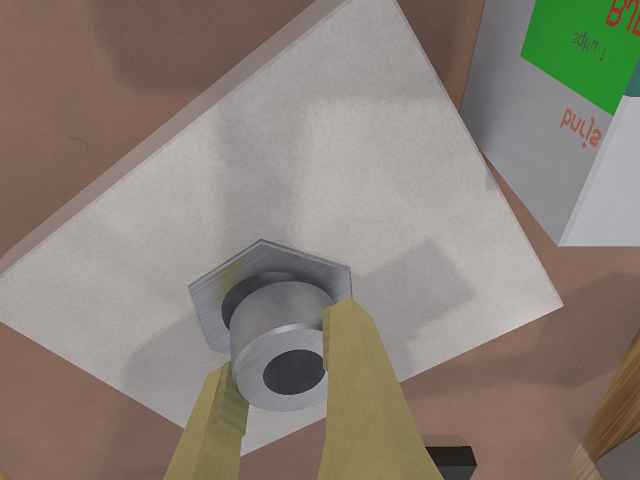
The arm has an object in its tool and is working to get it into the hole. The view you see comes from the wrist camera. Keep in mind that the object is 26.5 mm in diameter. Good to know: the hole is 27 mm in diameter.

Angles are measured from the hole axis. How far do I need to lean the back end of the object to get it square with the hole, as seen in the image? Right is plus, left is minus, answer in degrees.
-8°

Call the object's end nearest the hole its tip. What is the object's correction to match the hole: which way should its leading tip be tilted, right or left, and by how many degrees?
Right, 8 degrees

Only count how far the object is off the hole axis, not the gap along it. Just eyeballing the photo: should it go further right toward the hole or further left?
It should go further left.

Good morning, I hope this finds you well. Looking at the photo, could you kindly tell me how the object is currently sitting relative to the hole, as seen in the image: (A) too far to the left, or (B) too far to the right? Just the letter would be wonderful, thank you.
B

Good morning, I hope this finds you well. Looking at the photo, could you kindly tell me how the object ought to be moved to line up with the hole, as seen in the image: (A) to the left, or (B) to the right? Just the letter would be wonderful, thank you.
A

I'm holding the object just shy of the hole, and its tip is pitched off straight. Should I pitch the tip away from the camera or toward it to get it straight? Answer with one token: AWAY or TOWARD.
TOWARD

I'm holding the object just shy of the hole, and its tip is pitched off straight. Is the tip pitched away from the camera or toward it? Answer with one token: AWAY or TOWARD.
AWAY
